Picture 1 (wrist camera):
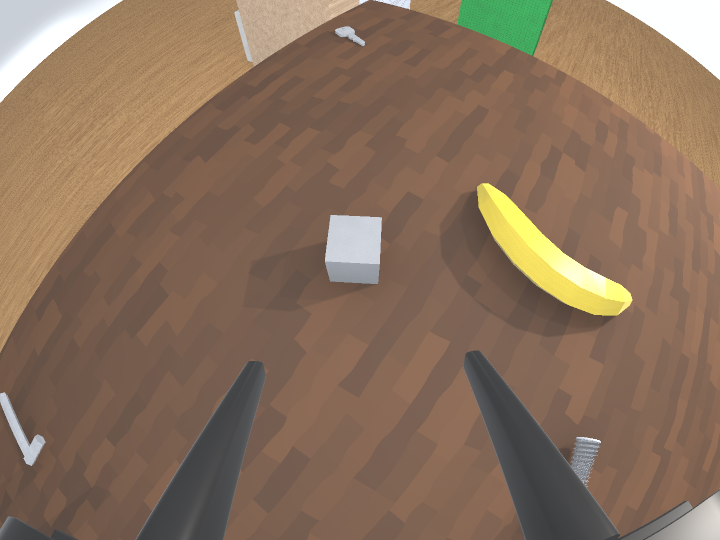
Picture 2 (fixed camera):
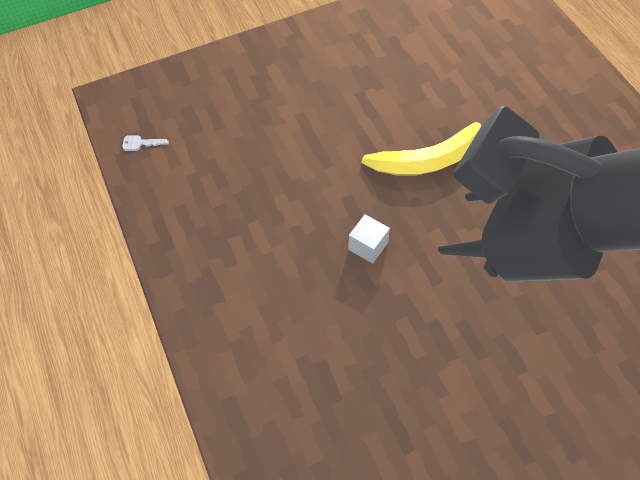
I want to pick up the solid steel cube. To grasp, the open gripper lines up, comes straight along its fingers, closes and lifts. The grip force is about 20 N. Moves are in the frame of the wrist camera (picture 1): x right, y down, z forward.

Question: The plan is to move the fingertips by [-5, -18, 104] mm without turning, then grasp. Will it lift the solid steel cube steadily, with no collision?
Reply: No

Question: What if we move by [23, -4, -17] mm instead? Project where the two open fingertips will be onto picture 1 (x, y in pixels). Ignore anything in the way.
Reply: [346, 377] and [572, 353]

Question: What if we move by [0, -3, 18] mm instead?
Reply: [279, 344] and [447, 337]

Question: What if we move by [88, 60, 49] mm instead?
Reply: [493, 455] and [584, 433]

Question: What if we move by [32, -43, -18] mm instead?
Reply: [392, 186] and [602, 191]

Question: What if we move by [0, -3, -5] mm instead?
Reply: [258, 365] and [470, 355]

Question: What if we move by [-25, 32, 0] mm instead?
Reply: [197, 459] and [369, 467]

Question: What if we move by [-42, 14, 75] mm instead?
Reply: [227, 348] and [330, 347]

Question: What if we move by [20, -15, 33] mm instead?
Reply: [343, 302] and [488, 294]
